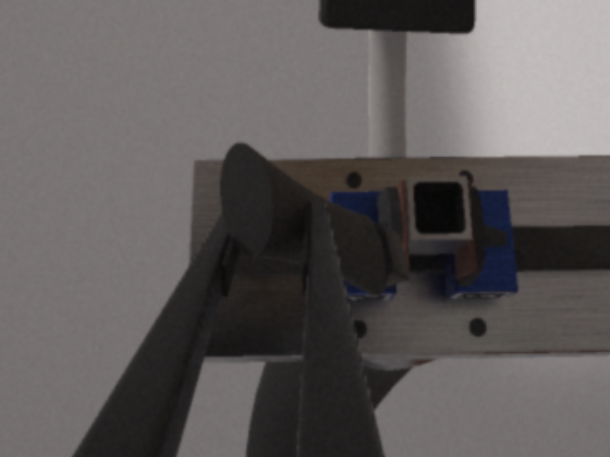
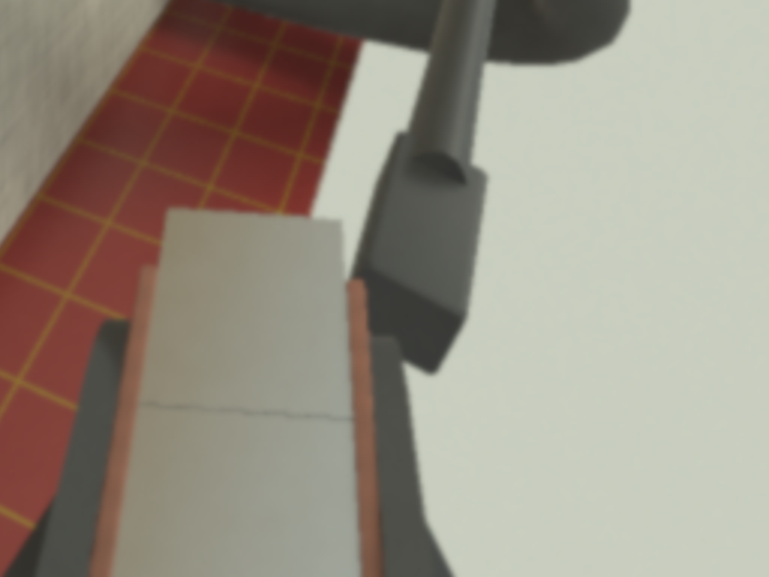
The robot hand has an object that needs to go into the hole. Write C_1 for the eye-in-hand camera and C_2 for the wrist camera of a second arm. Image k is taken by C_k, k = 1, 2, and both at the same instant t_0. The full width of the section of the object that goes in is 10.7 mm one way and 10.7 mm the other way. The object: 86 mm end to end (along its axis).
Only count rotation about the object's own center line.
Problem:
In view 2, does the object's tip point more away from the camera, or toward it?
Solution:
toward

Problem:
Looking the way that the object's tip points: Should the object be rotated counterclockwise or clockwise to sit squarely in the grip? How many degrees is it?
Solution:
clockwise, 11°

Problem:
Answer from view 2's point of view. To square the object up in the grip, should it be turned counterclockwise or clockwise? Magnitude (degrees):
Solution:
counterclockwise, 11°

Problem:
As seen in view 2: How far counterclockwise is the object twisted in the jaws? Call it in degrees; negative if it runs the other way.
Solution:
-11
